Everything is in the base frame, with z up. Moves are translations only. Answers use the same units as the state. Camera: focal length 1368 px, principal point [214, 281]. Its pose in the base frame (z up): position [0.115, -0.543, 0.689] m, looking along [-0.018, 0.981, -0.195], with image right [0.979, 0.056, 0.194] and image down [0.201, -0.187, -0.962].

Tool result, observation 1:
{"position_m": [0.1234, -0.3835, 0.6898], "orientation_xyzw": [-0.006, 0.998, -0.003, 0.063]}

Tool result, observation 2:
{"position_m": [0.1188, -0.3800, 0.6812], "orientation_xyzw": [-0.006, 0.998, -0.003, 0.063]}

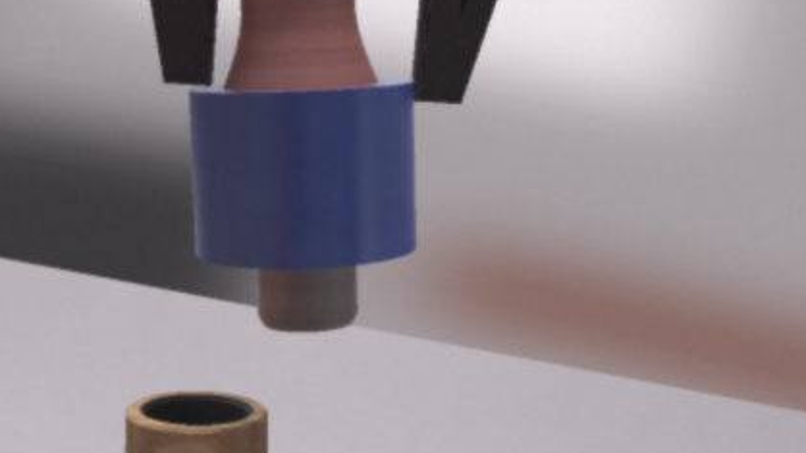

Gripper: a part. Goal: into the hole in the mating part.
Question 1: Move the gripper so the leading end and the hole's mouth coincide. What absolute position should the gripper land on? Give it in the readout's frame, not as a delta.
[0.1076, -0.3809, 0.6678]
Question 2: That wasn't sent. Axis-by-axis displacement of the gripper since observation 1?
[-0.0046, 0.0035, -0.0086]
